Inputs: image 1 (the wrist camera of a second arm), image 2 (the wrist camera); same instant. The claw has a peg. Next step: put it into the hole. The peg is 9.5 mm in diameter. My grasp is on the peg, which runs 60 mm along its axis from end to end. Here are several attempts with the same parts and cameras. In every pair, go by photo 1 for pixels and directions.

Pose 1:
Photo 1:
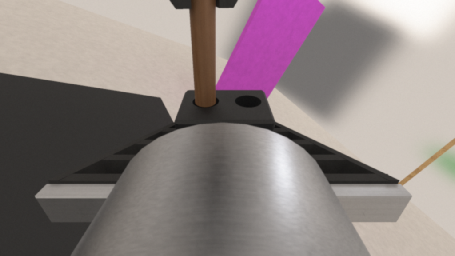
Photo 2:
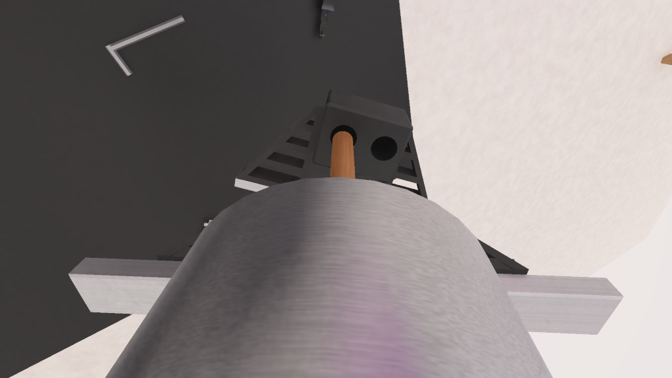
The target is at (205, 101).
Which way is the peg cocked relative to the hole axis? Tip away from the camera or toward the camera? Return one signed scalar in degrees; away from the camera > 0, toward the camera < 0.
+1

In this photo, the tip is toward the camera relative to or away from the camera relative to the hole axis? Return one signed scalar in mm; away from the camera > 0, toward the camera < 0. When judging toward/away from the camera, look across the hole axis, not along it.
-1.3
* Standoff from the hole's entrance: 0.3 mm

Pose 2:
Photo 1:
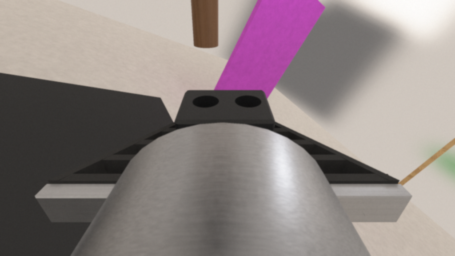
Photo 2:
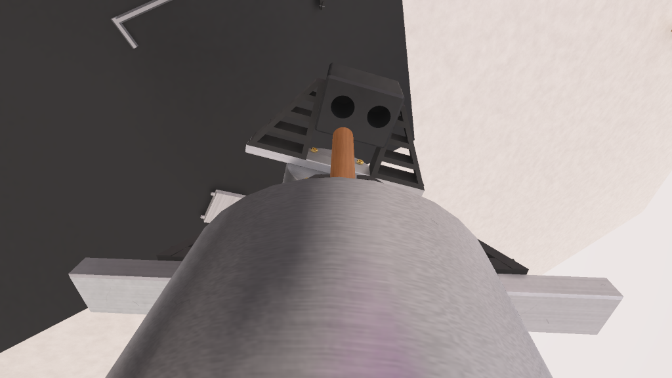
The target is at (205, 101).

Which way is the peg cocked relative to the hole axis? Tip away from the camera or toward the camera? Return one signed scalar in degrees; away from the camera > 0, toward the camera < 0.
0

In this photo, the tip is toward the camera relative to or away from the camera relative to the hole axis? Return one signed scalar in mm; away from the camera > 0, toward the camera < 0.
-4.1
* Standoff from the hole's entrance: 26.1 mm

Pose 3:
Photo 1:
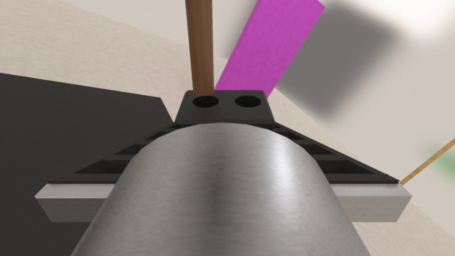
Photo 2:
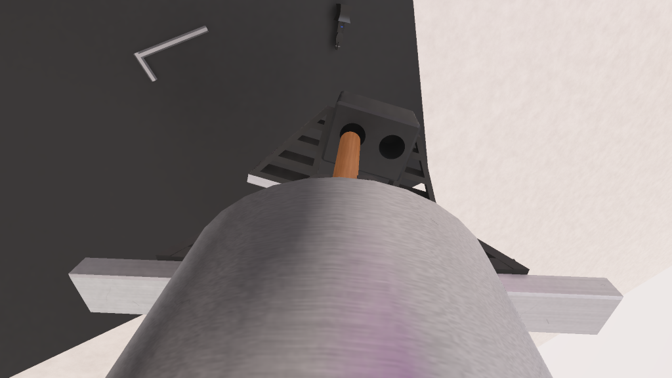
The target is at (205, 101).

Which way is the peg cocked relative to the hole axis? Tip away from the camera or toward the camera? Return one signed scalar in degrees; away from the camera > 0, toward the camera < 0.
+4

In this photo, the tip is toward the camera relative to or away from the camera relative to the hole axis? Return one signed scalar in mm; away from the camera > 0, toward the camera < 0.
-0.8
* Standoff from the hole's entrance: 5.8 mm

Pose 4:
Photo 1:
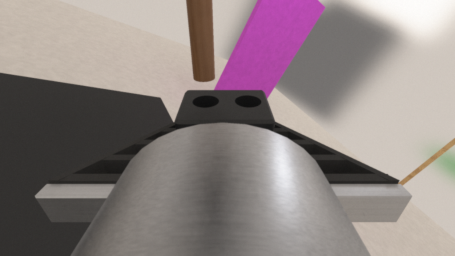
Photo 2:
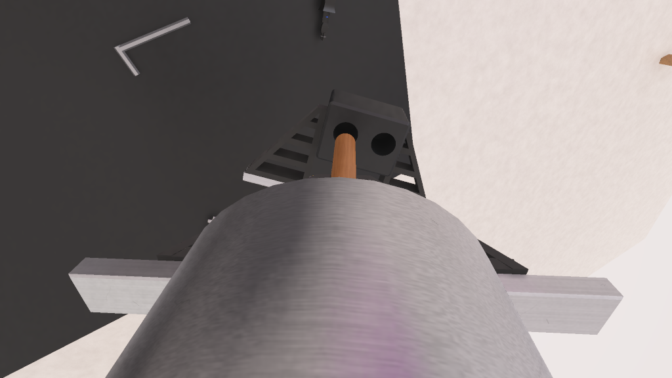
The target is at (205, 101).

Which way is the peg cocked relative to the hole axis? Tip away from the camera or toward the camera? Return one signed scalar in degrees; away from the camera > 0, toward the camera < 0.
0

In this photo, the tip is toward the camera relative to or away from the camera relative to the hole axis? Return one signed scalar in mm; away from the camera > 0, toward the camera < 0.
0.0
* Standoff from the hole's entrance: 11.4 mm

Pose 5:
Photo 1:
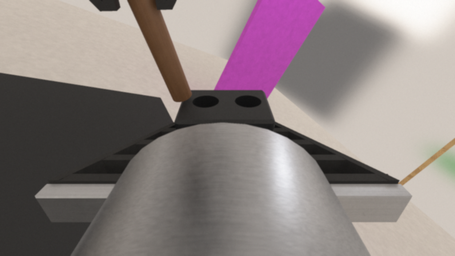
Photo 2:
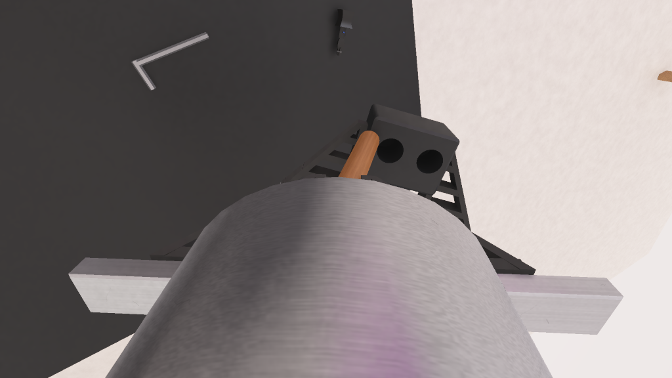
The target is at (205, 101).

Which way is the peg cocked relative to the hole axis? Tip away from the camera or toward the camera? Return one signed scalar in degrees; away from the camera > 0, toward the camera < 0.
+7

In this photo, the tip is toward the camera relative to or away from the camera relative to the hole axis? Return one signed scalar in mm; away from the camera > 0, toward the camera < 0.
+4.6
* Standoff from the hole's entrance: 1.3 mm
